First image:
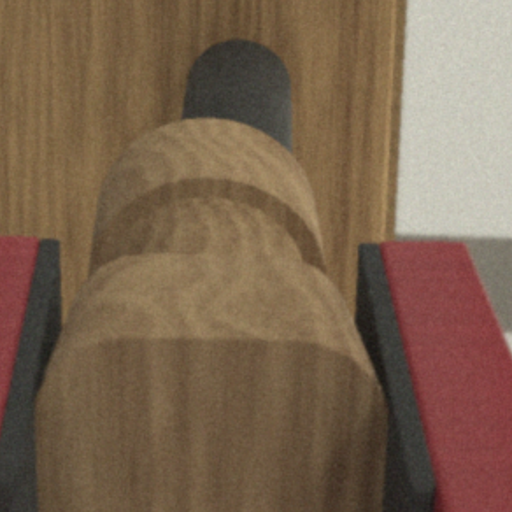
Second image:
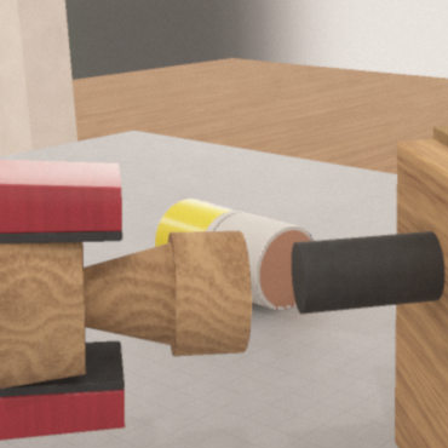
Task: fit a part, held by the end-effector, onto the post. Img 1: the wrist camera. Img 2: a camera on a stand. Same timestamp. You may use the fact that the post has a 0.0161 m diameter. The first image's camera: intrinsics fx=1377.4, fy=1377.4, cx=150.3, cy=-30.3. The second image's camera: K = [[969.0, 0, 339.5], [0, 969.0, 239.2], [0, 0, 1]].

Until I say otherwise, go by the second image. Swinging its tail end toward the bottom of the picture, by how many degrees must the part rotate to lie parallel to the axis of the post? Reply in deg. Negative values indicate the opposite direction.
3.2
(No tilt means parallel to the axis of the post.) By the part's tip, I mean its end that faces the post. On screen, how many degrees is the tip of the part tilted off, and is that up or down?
3.2°, down
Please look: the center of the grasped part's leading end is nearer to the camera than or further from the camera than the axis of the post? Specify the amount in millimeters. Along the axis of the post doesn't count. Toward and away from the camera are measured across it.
Further, 3 mm
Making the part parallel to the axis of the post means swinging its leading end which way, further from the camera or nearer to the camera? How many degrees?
Nearer, 1.3 degrees
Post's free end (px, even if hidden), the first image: [231, 185]
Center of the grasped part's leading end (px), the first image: [206, 216]
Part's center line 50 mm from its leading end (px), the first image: [209, 495]
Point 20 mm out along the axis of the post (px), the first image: [225, 265]
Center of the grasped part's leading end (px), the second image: [242, 291]
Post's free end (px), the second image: [298, 278]
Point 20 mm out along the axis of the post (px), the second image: [207, 286]
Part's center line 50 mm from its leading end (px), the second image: [4, 300]
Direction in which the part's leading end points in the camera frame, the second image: [0.97, -0.02, 0.25]
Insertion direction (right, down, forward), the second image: [0.97, -0.08, 0.23]
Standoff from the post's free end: 12 mm
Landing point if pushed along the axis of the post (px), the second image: [296, 286]
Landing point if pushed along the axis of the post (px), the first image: [211, 170]
